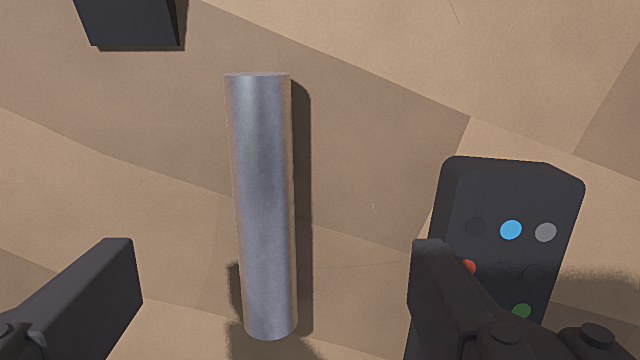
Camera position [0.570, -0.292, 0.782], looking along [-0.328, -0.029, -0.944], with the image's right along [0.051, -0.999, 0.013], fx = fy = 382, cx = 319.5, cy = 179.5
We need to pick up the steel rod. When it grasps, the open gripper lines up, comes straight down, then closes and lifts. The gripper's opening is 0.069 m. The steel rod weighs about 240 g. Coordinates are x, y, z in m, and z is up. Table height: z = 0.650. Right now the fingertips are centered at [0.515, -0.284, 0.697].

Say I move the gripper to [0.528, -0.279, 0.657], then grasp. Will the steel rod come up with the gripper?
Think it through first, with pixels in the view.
Open fingertips: [169, 171] and [370, 172]
Their height above the table: 0.007 m
Way in: clear.
The fingers overlap it by 0.014 m from their tips.
Width at the pads: 0.020 m
Once gripped, the pads press on it head-on.
Weight: about 240 g
Center of mass: [264, 211], 0.013 m horizontally from the middle of where it's gripped
The pads can hold that.
Answer: Yes.
